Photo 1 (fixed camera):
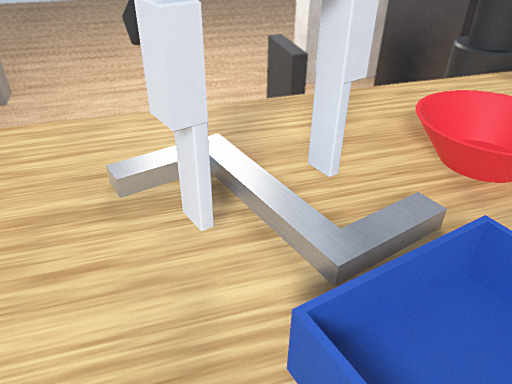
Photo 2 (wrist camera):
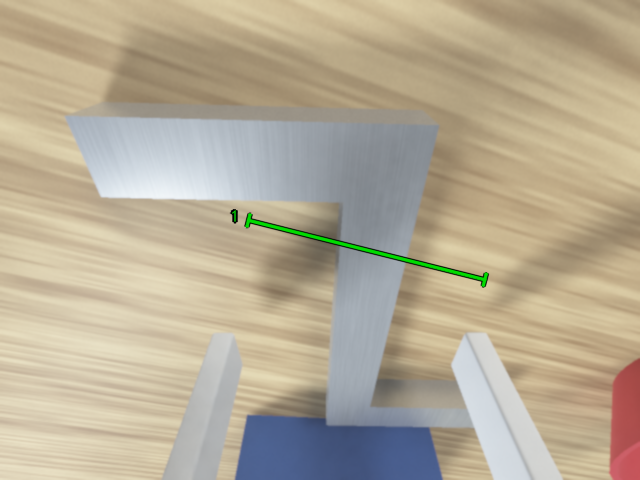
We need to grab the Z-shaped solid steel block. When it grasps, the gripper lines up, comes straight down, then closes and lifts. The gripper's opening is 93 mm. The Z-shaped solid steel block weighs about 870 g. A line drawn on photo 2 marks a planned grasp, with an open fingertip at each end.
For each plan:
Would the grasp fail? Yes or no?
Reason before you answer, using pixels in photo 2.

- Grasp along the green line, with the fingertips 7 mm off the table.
Open fingertips: [248, 220] and [484, 279]
Way in: a finger hits the Z-shaped solid steel block at [222, 198].
Answer: Yes
